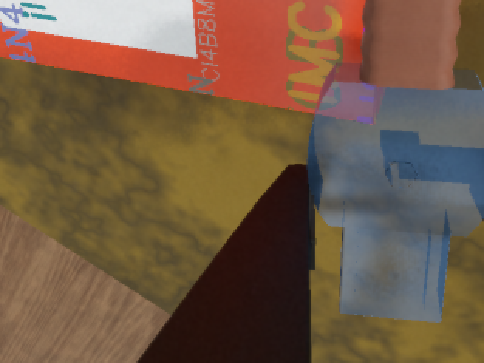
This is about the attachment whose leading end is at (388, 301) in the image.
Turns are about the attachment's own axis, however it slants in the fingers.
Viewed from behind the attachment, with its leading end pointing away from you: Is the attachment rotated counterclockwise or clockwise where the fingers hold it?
clockwise
